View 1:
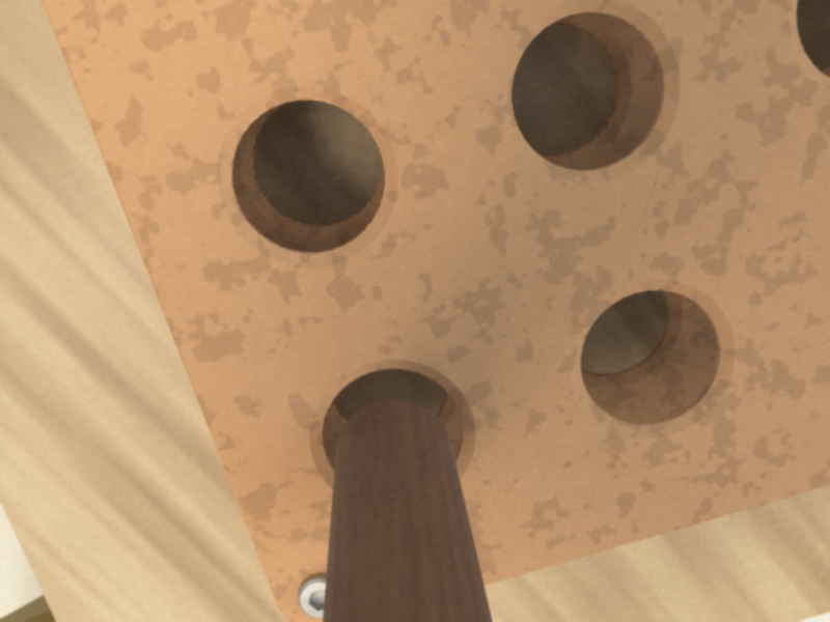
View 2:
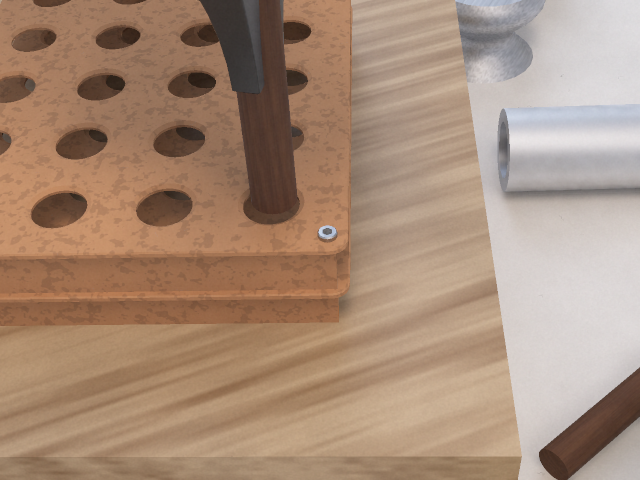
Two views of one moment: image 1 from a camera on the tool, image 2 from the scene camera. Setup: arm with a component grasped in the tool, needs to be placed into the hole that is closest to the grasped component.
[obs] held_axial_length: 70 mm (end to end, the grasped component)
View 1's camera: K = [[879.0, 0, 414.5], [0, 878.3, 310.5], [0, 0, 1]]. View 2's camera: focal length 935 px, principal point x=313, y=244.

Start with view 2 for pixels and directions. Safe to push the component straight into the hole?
Yes. It's lined up and straight, so slide it straight in.

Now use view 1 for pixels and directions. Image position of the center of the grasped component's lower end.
x=394, y=453

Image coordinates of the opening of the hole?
x=393, y=438

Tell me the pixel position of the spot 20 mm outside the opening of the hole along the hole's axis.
x=399, y=526

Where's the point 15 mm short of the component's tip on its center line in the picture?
x=399, y=519

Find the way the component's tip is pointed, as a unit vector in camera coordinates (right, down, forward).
[-0.05, -0.26, 0.96]

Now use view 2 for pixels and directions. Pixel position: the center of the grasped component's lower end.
x=274, y=198

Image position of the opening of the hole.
x=271, y=202

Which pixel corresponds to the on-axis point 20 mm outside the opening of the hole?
x=264, y=146

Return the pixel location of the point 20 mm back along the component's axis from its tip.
x=267, y=141

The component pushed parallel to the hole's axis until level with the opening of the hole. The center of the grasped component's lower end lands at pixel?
x=274, y=203

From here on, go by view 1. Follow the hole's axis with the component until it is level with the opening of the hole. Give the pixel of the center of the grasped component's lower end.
x=393, y=447

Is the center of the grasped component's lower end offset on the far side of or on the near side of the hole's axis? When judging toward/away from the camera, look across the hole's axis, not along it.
Far side

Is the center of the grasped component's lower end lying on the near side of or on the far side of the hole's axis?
Far side
